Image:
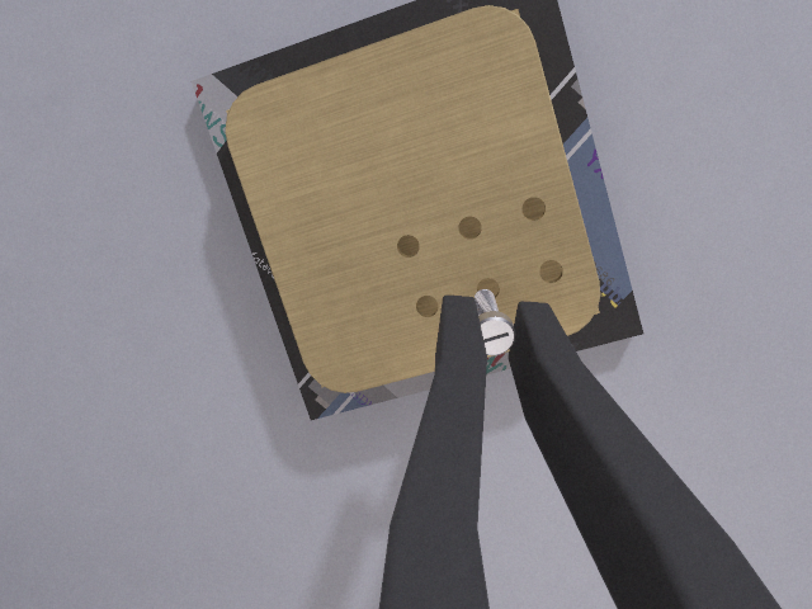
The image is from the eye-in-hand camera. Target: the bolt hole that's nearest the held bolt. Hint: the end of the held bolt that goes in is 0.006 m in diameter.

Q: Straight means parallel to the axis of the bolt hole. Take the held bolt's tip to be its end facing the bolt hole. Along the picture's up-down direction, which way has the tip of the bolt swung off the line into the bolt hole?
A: Upward
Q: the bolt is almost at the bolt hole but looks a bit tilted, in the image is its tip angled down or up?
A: its tip is angled up.
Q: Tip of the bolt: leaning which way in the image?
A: Left
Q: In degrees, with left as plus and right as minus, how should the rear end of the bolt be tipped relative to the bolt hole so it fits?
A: +7°
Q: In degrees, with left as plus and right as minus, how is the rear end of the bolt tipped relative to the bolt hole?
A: -7°
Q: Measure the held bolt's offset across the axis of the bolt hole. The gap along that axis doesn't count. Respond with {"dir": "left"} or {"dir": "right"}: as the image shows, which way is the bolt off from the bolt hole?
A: {"dir": "left"}
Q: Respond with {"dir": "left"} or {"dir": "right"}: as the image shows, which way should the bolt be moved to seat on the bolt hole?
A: {"dir": "right"}
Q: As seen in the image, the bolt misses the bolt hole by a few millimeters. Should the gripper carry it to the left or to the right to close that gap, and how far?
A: To the right, 1.1 mm
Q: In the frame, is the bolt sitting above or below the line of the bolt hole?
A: Below
